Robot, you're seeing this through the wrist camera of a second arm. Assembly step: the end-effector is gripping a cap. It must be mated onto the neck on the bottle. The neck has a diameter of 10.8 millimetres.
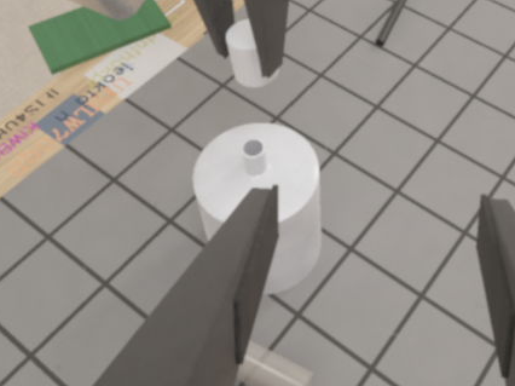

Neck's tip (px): (252, 147)
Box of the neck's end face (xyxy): [240, 137, 265, 157]
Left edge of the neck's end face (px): (240, 149)
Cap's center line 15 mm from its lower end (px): (251, 43)
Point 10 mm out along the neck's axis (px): (250, 133)
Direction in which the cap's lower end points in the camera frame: [0.03, 0.71, 0.71]
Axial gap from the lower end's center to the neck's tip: 42.1 mm
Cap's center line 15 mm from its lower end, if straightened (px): (253, 45)
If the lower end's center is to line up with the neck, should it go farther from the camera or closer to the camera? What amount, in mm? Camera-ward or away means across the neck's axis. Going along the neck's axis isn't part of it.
6.0 mm closer
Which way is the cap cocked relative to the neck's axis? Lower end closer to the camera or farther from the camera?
Closer
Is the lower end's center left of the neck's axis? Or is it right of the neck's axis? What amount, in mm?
5.7 mm right
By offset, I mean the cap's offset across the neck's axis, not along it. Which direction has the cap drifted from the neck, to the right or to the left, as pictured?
It has drifted to the right.
